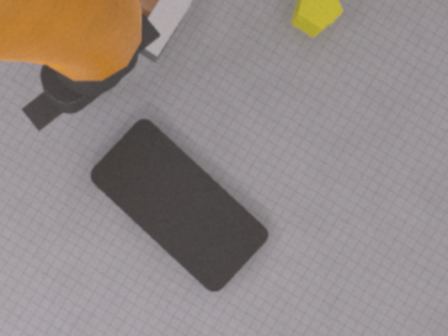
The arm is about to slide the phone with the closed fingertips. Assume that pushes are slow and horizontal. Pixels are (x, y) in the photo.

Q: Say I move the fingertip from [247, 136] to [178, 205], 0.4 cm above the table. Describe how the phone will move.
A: It slides along with almost no turn.
